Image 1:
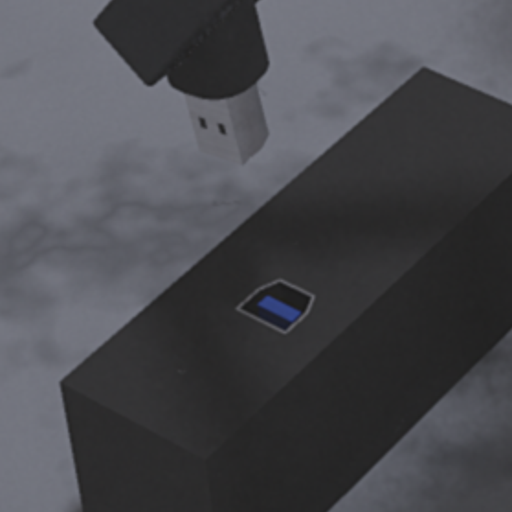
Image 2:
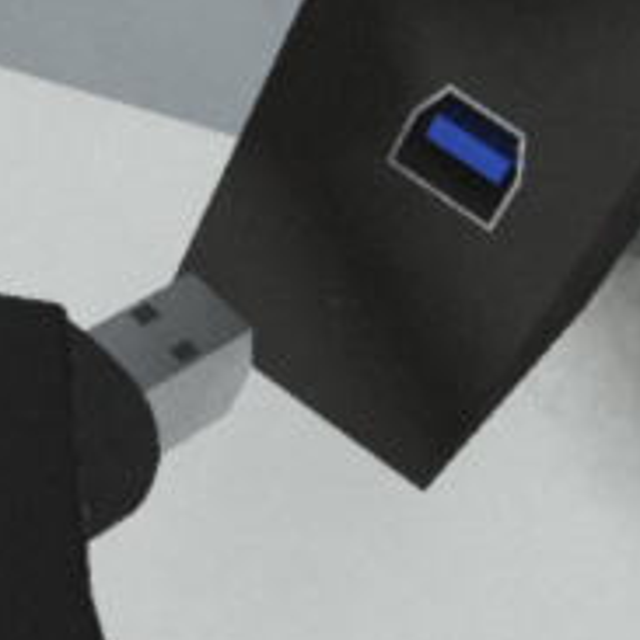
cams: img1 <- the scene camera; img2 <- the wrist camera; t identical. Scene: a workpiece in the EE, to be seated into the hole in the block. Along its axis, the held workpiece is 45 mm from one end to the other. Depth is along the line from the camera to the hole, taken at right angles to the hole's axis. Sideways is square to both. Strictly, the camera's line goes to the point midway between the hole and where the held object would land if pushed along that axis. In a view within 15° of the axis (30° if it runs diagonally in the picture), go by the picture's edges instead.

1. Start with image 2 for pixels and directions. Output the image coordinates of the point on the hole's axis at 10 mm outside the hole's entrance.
(398, 213)

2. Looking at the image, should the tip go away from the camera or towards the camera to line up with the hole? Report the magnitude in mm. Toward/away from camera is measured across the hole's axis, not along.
towards, 2 mm

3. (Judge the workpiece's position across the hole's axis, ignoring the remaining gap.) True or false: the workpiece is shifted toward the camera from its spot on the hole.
False

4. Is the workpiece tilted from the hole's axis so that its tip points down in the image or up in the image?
down

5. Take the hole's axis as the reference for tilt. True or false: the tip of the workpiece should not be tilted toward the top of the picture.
False

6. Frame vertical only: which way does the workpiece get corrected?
Toward the bottom

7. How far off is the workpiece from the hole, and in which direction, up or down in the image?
3 mm up

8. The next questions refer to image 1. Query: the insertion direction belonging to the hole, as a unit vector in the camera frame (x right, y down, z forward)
[0.02, 0.75, 0.67]

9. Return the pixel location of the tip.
(238, 145)

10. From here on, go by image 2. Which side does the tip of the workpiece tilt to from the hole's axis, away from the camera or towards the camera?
towards

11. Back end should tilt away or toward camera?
toward

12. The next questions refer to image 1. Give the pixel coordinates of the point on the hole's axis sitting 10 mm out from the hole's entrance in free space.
(273, 253)

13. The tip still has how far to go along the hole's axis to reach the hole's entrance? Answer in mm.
30 mm

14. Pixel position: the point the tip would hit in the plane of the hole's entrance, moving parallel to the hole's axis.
(255, 302)

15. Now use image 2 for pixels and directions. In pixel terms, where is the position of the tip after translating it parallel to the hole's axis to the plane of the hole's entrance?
(417, 144)

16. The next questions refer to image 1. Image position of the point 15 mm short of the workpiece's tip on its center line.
(214, 55)

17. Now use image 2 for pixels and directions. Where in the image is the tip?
(205, 336)

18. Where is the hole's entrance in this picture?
(462, 153)

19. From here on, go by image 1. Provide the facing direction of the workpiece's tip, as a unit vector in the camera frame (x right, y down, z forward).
[0.15, 0.79, 0.59]

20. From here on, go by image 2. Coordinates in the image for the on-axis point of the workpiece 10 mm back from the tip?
(100, 397)

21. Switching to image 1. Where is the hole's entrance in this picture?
(279, 304)

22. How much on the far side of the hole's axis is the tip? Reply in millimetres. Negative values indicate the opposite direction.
1

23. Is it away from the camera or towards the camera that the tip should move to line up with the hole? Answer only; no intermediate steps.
towards
